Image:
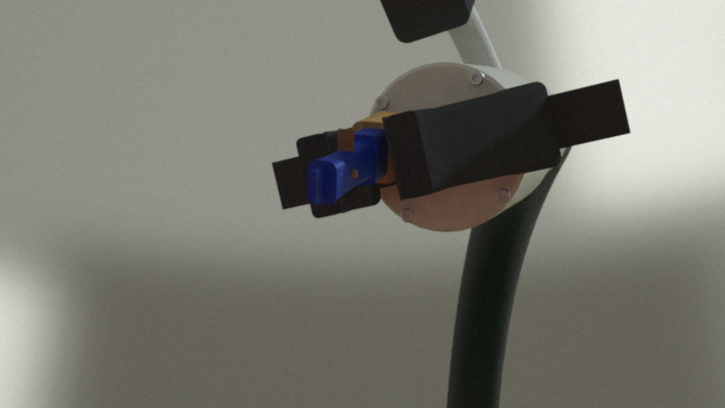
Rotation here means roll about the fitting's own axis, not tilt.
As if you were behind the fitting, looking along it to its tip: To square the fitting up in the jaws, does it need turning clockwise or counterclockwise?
Clockwise
